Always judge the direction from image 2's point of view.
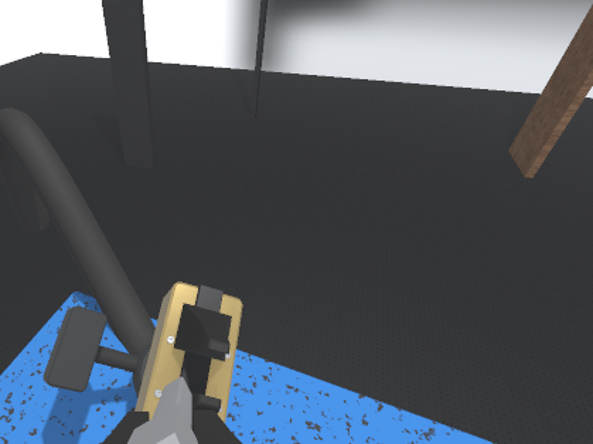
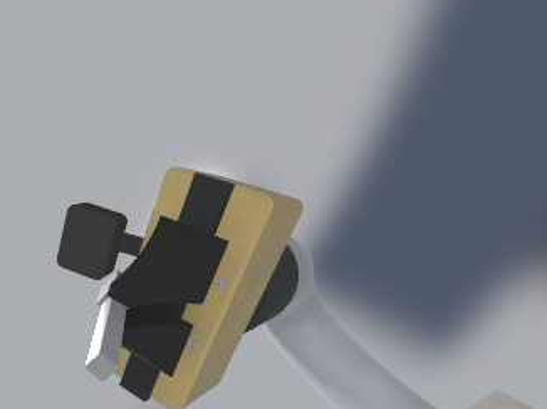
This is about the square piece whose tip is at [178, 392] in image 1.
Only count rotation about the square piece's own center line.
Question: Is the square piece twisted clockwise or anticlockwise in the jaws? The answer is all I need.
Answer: clockwise
